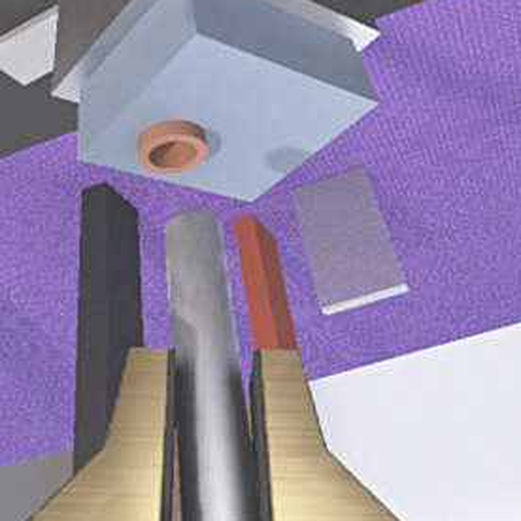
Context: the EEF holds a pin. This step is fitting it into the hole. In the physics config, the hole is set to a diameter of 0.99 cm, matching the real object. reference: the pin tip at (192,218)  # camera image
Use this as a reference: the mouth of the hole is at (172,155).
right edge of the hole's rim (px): (197,151)
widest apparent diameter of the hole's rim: 49 px
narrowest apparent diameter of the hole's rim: 27 px
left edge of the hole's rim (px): (148,158)
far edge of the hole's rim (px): (174,167)
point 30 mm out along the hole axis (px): (189,327)

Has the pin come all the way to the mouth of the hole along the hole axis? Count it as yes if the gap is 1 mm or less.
no
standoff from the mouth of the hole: 16.9 mm
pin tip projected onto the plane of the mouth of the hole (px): (182,130)

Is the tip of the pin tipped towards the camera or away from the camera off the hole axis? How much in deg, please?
away, 6°

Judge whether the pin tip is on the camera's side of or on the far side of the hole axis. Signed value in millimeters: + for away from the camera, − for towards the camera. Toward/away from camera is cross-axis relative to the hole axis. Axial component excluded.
-8.2

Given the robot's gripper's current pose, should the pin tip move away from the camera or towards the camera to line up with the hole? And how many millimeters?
away, 8.2 mm
